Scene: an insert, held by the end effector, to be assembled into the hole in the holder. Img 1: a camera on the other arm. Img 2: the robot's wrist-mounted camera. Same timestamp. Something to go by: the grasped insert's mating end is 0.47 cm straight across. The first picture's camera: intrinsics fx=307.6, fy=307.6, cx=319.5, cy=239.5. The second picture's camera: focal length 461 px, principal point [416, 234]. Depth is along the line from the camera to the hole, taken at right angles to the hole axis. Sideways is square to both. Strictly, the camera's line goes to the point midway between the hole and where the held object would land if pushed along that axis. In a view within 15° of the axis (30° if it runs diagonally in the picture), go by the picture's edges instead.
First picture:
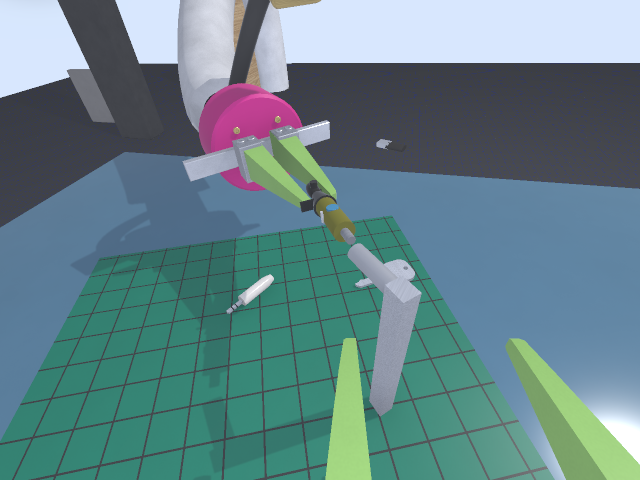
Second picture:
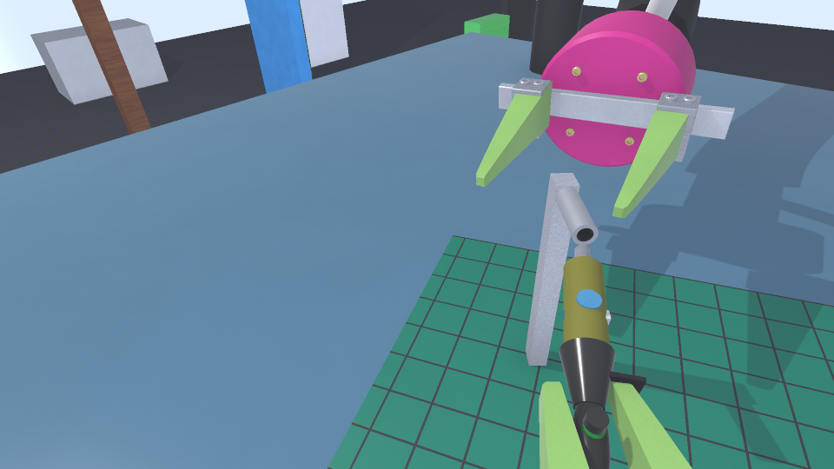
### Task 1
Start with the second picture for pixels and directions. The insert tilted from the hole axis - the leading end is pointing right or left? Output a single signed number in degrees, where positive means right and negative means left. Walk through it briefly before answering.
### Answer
Leading end at [582, 249]
50 mm back along its center line: [588, 391]
If it were straight, that would be at [640, 379]
The difference has a component of 53.3 px left
At about 4.29 px/mm, that's 53.3 / 4.29 = 12.4 mm
Its back end leans asin(12.4 / 50) = 14° that way, so its leading end points right
Final answer: +14
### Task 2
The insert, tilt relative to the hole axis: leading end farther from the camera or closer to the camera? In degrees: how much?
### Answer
closer, 1°
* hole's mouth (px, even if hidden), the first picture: [355, 251]
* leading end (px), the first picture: [351, 240]
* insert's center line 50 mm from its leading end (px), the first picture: [319, 199]
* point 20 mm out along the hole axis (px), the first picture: [332, 228]
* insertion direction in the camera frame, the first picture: [0.50, 0.54, -0.67]
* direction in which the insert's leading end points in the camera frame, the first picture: [0.30, 0.50, -0.81]
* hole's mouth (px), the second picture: [585, 234]
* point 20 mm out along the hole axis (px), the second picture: [603, 273]
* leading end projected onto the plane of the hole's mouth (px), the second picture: [576, 236]
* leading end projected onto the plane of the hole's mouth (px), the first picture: [360, 249]
